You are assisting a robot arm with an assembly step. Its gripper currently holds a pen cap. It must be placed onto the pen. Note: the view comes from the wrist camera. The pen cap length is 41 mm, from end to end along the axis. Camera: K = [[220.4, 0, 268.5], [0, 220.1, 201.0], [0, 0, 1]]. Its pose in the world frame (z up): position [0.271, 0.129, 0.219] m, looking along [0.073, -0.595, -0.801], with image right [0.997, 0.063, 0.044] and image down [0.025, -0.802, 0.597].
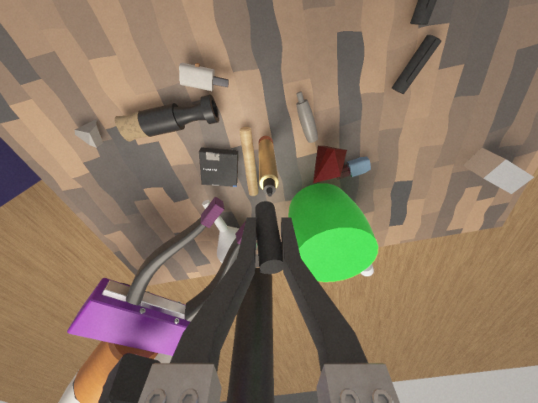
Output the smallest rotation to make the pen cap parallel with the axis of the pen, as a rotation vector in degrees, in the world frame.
[-5, -4, 0]

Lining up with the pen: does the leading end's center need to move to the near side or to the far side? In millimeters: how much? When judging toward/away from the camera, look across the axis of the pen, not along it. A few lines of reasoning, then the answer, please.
Leading end at (264, 208), pen at (269, 194)
Gap along the axis ≈ 17.1 mm
Pushed straight on, it lands at (264, 192)
Its miss has a component of 2.6 px to the near side
Scale that way ≈ 1.2 px/mm
Offset = 2.6 / 1.2 = 2.2 mm
Answer: 2.2 mm to the far side

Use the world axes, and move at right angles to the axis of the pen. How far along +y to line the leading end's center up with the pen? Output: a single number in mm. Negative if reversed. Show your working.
Move right ≈ 3.9 mm, along [0.99, 0.11, 0.00]
Move to the far side ≈ 2.2 mm, along [0.11, -0.99, 0.00]
y: 3.9 × 0.11 + 2.2 × -0.99 = -1.7 mm
Answer: -1.7

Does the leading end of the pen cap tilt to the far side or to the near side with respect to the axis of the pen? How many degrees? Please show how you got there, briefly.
Leading end at (264, 208)
30 mm back along its center line: (270, 247)
If it were straight, that would be at (266, 244)
The difference has a component of 3.7 px to the far side
At about 1.31 px/mm, that's 3.7 / 1.31 = 2.8 mm
Its rear end leans asin(2.8 / 30) = 5° that way, so its leading end points to the near side
Answer: 5° to the near side

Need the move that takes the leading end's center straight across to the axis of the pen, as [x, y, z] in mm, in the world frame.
[4.1, -1.7, 0.0]

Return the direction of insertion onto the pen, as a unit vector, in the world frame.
[0.00, 0.00, -1.00]

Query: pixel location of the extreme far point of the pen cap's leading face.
(265, 215)

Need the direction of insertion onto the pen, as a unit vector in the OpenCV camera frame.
[-0.04, -0.60, 0.80]

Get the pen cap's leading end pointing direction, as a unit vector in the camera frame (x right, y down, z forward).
[-0.10, -0.66, 0.74]
